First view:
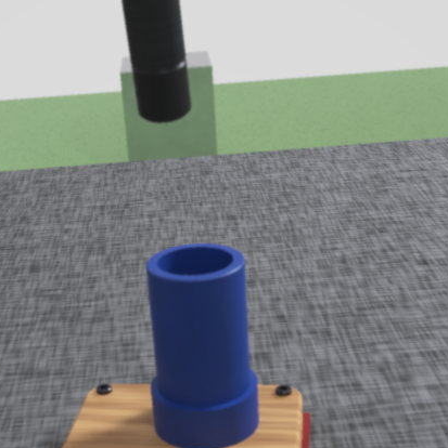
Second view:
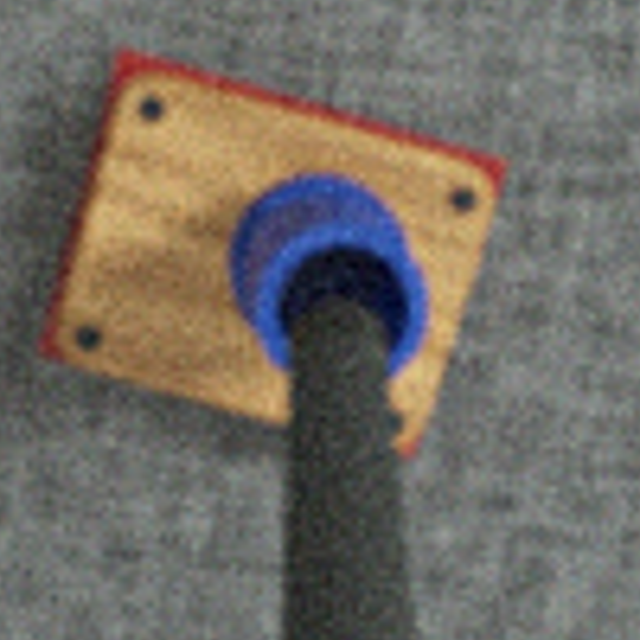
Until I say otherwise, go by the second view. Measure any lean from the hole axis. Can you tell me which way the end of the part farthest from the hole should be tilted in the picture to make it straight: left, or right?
Right
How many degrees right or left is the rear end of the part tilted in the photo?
4° left.
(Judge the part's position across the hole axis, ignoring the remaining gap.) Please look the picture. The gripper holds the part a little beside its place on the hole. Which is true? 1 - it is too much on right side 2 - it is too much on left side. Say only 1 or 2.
2
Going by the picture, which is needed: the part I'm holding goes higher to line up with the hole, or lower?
lower
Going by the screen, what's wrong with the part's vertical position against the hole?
It's high
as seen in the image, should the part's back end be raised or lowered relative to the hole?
it should be raised.
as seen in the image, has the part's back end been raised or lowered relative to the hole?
it's been lowered.
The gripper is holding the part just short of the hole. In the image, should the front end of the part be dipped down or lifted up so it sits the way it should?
down
